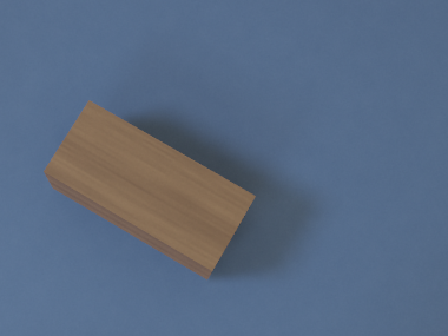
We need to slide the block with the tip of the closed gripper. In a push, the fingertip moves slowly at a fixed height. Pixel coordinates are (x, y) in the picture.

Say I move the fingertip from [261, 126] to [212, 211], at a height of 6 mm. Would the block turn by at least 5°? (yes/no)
yes
